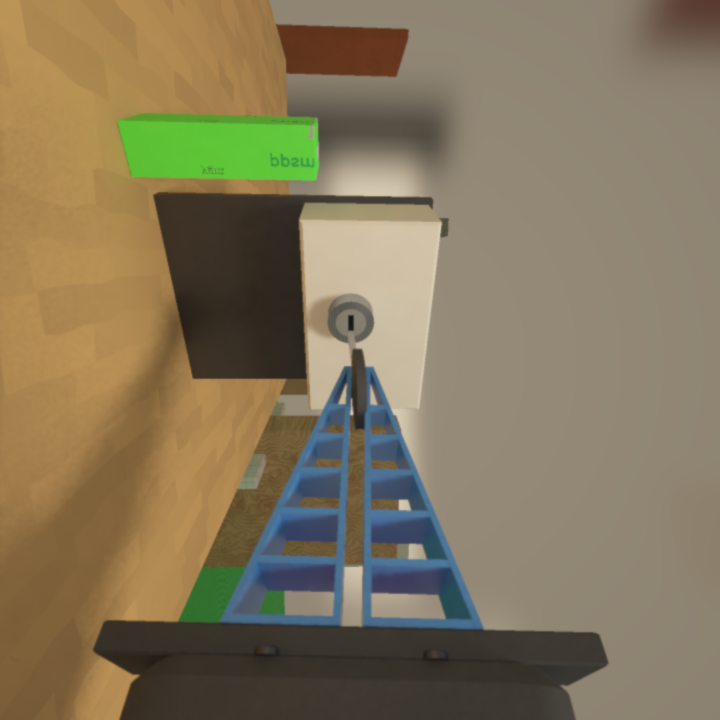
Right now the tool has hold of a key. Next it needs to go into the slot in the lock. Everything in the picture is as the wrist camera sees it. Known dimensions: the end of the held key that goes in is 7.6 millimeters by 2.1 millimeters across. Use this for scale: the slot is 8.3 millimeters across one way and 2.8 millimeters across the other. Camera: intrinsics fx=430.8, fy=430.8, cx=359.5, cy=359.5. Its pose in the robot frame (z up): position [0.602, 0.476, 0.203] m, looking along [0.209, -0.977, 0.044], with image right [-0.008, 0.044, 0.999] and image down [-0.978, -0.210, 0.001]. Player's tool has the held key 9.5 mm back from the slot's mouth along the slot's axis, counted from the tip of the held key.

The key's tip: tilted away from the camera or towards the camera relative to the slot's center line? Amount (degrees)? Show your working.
If it were straight, the key would be seen about 28° from end-on
It's seen about 29° from end-on
Its rear end leans 29 - 28 = 1° away from the camera, so its tip points towards the camera
=> Towards, 1 degree
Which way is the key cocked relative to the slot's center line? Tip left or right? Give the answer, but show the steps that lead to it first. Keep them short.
Tip at [350, 335]
50 mm back along its center line: [361, 407]
If it were straight, that would be at [353, 407]
The difference has a component of 8.2 px right
At about 3.03 px/mm, that's 8.2 / 3.03 = 2.7 mm
Its rear end leans asin(2.7 / 50) = 3° that way, so its tip points left
=> Left
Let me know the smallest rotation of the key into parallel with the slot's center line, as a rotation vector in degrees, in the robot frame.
[-2, -2, 0]
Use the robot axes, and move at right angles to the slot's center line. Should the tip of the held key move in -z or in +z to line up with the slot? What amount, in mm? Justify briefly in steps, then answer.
Move right ≈ 0.5 mm, along [0.04, 0.03, 1.00]
Move away from the camera ≈ -1.2 mm, along [-0.72, -0.69, 0.05]
z: 0.5 × 1.0 + -1.2 × 0.05 = 0.4 mm
=> +z, 0.4 mm
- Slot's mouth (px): [350, 323]
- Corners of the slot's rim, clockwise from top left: [347, 314], [354, 314], [353, 331], [347, 331]
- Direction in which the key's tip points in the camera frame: [-0.09, -0.52, 0.85]
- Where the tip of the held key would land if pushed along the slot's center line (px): [350, 325]
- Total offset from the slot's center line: 1.3 mm
